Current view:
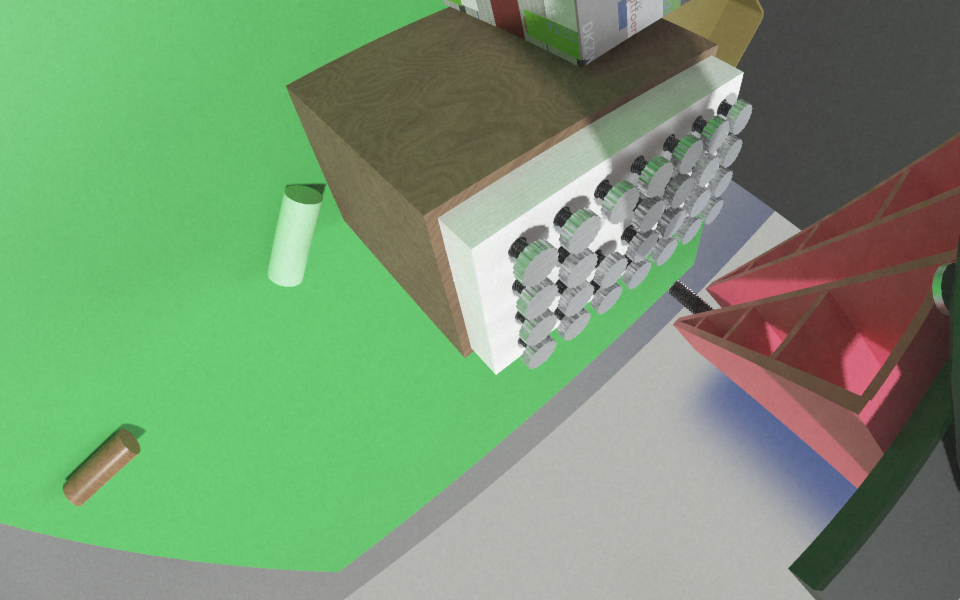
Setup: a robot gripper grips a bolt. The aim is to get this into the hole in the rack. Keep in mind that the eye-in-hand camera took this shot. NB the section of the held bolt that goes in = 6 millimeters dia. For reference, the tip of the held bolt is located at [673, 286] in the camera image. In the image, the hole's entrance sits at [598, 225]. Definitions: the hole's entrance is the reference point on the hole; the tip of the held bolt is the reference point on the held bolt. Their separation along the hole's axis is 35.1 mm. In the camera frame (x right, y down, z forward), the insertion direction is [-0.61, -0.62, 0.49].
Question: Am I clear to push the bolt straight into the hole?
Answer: Yes. It's lined up and straight, so slide it straight in.
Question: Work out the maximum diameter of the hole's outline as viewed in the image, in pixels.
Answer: 21 px
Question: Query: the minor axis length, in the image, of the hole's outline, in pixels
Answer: 9 px
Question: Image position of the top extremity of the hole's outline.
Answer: [604, 217]
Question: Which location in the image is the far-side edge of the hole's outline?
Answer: [601, 228]
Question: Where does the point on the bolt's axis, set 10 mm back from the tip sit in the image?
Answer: [696, 305]
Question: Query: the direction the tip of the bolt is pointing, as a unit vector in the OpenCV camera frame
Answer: [-0.61, -0.62, 0.49]
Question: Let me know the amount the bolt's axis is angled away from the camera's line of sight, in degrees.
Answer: 75 deg
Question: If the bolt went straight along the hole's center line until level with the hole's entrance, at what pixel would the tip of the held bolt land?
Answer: [598, 225]
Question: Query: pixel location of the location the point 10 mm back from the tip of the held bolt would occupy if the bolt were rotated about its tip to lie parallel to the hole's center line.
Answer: [696, 305]
